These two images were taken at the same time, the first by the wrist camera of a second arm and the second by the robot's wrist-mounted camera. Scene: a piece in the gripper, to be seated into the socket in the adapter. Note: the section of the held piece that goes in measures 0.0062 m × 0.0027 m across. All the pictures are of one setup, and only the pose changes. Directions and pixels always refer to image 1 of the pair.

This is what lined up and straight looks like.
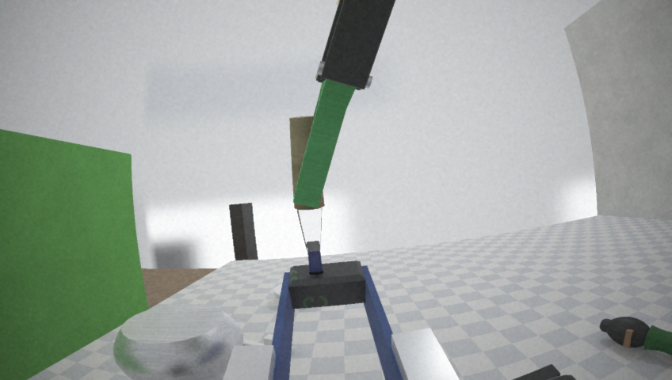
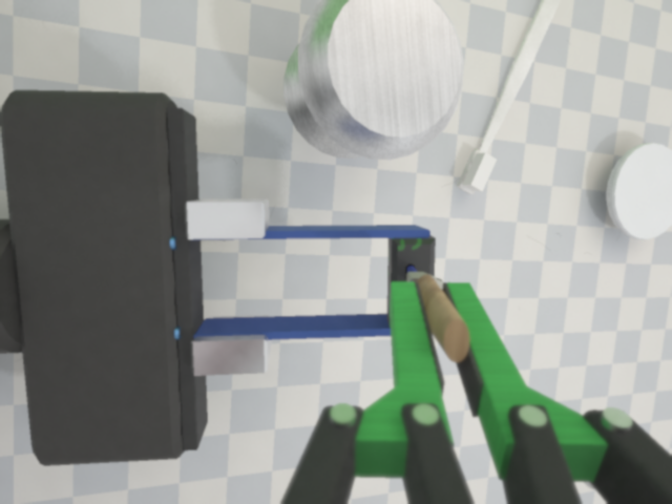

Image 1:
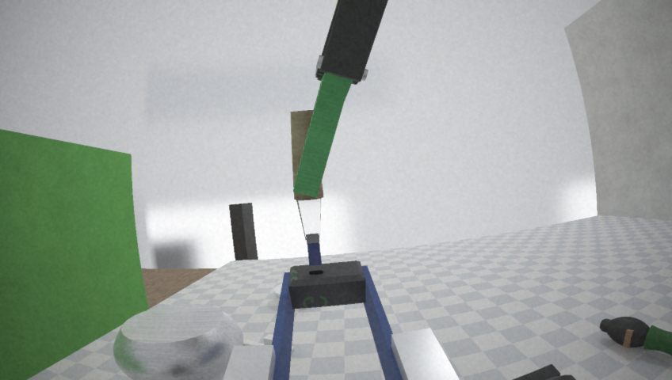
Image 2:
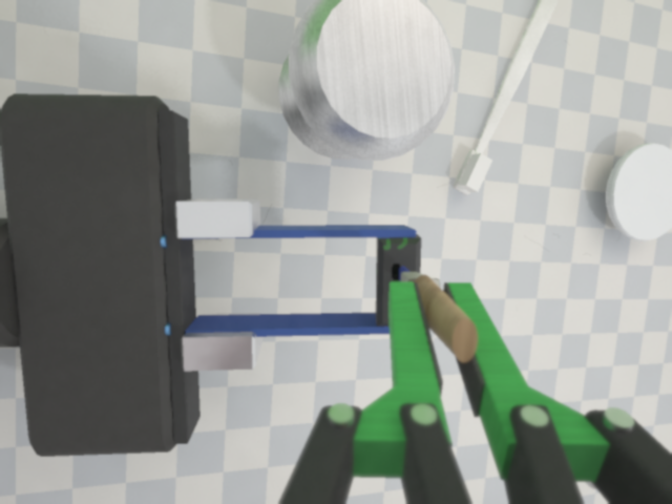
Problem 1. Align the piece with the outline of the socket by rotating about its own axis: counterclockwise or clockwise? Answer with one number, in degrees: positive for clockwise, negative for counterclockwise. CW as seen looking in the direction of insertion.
0.0
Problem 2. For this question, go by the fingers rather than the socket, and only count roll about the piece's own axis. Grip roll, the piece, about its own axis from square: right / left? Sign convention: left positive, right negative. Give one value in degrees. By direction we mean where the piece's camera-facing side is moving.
0.0
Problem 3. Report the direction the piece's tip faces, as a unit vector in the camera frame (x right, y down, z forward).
[0.07, 0.97, 0.23]

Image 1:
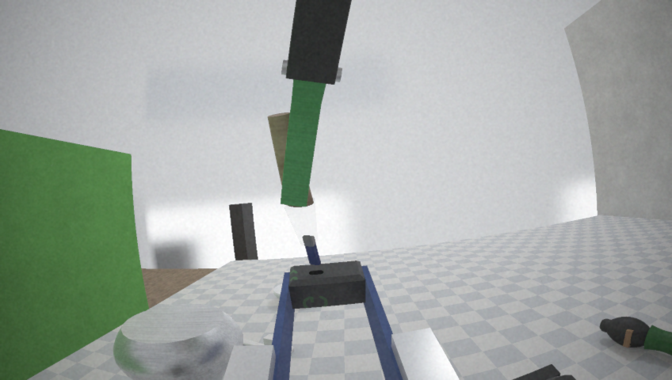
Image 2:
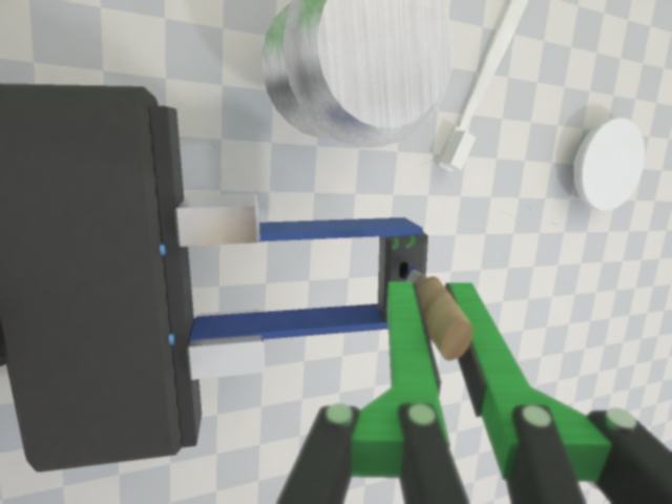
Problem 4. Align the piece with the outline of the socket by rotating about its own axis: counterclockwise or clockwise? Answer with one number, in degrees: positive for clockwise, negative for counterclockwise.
-27.0
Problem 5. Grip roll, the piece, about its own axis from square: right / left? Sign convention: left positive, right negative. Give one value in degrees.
27.0
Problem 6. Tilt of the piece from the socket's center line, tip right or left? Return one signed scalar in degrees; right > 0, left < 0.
7.1
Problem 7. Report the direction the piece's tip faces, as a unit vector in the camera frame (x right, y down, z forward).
[0.17, 0.89, 0.42]

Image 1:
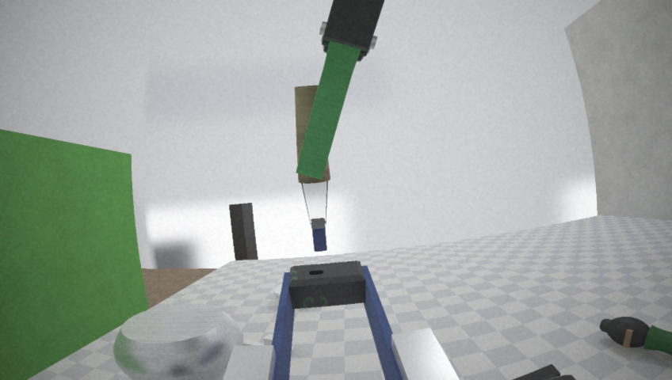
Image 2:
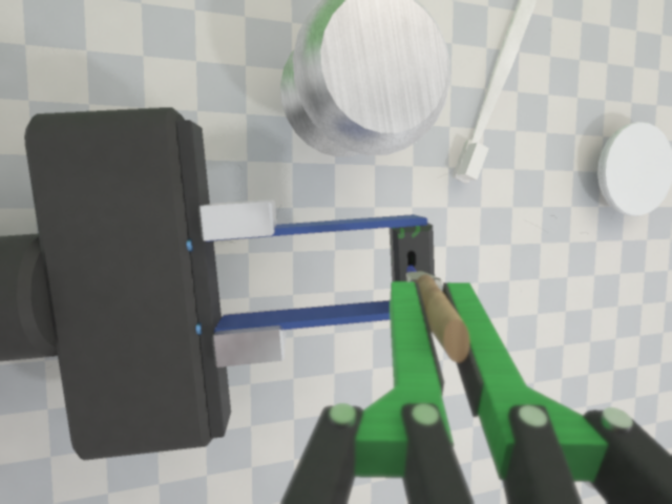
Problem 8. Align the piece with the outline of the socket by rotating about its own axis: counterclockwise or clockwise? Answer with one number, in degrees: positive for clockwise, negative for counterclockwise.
1.0
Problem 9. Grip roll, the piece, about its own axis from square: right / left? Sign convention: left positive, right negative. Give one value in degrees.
-4.8
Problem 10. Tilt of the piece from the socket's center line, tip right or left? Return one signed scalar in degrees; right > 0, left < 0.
0.0
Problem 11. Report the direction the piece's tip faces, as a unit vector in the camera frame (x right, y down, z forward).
[0.06, 0.94, 0.32]

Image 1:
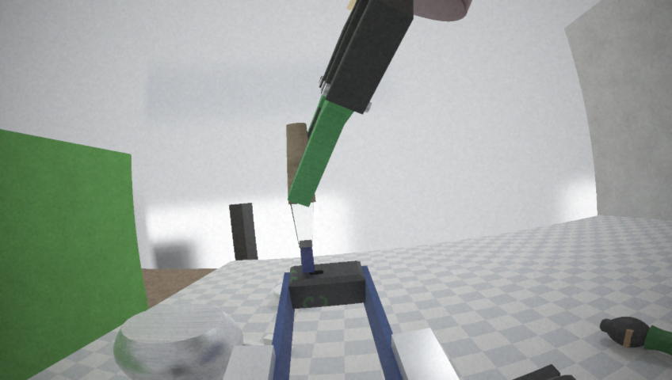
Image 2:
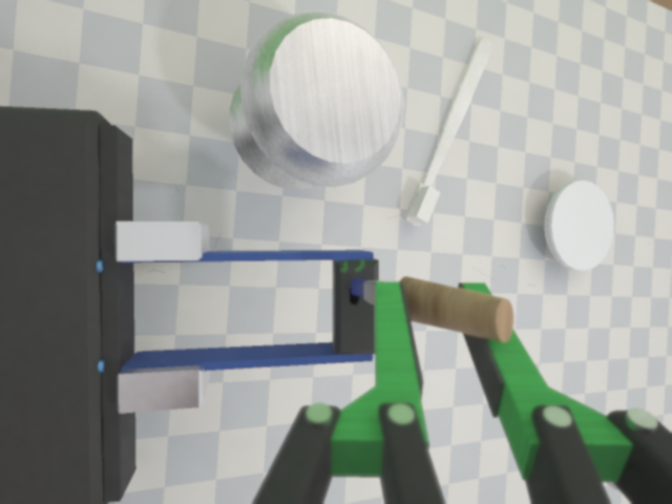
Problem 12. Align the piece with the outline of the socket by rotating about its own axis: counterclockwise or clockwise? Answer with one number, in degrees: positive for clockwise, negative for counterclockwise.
0.0
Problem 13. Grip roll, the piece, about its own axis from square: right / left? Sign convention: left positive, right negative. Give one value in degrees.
-0.4
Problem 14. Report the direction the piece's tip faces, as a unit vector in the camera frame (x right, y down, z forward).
[0.09, 0.99, -0.06]
